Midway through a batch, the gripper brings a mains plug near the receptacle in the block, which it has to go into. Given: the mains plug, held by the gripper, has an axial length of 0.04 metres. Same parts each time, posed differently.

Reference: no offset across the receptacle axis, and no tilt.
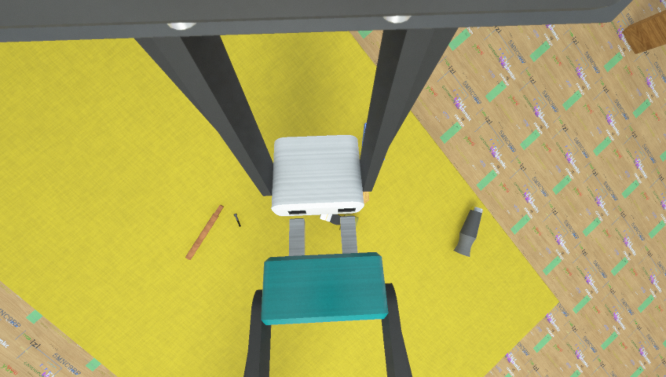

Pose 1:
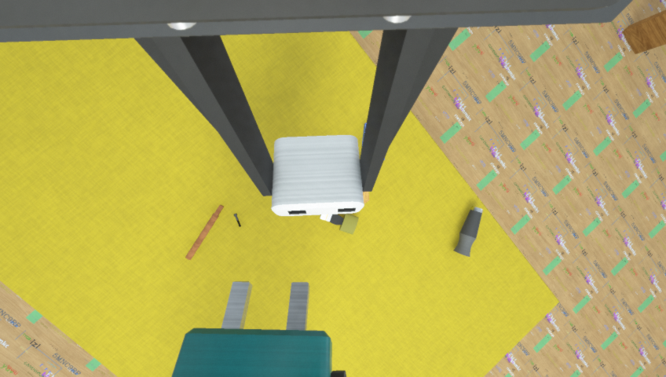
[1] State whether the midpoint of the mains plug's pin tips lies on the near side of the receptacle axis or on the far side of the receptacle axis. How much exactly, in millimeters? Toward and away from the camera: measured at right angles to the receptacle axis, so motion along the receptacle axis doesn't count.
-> near side, 4.7 mm
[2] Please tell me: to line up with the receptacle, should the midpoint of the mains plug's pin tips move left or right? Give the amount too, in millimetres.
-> right, 20.3 mm
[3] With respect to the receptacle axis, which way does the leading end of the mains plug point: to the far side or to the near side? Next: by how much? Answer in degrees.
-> far side, 14°
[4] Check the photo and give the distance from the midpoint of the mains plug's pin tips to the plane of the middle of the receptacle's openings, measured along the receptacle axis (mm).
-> 29.5 mm

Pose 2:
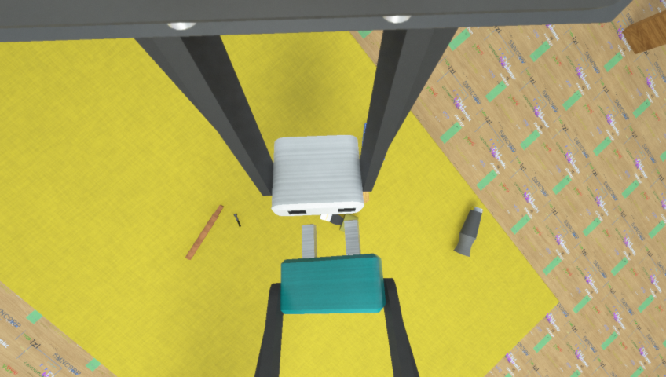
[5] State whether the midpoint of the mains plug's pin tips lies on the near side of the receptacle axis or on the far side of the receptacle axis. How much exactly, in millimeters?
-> far side, 15.8 mm
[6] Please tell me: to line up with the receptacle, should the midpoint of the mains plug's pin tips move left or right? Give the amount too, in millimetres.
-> left, 3.4 mm
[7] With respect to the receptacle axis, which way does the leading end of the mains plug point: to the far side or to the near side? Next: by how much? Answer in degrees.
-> near side, 5°
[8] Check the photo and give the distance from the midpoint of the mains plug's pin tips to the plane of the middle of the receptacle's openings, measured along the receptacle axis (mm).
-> 1.1 mm
